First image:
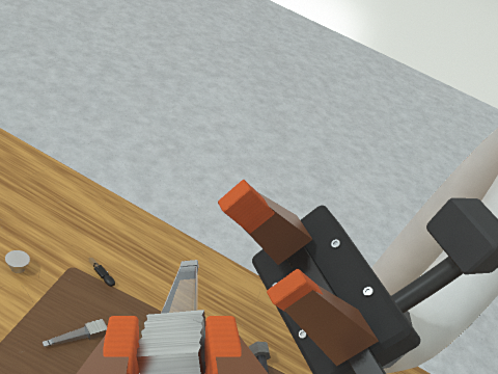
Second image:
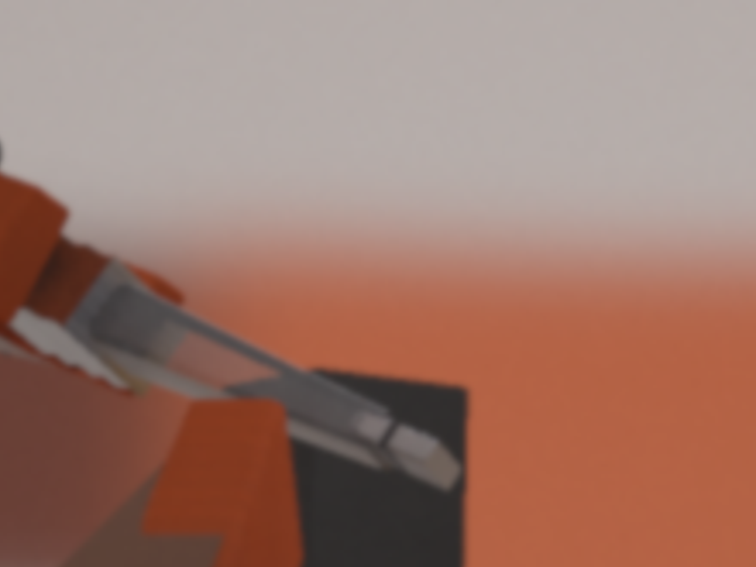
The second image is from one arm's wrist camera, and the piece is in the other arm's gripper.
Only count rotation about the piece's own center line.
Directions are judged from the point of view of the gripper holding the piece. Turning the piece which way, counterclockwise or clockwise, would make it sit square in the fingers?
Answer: clockwise
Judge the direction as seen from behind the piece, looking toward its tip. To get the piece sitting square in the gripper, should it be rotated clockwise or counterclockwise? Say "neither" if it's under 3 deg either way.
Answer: clockwise
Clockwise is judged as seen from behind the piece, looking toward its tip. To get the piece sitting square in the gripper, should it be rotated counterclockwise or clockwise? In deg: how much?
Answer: clockwise, 8 deg
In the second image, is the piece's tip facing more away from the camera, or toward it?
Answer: toward
